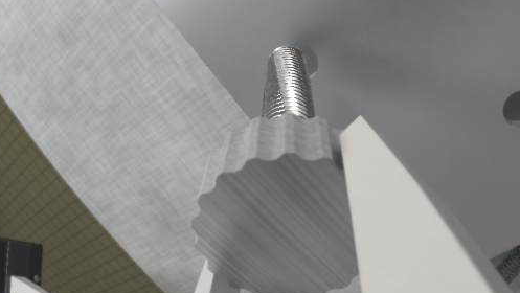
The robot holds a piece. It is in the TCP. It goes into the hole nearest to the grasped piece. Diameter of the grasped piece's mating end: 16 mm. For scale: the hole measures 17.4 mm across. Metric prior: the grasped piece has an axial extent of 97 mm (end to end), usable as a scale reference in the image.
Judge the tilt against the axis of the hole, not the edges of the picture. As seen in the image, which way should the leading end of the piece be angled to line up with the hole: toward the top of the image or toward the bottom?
bottom
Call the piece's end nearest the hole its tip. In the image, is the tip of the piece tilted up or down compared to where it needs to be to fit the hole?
up
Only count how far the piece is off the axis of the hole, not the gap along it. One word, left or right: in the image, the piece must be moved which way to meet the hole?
right
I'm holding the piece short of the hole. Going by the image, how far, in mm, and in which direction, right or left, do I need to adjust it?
1 mm, right
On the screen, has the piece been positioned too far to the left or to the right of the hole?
It has been positioned too far to the left.
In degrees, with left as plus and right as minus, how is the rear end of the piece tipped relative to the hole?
-12°
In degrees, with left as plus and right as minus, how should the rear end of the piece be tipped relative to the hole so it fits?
+12°
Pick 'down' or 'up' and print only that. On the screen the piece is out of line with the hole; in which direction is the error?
up
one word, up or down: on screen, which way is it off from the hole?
up
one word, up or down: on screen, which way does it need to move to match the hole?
down
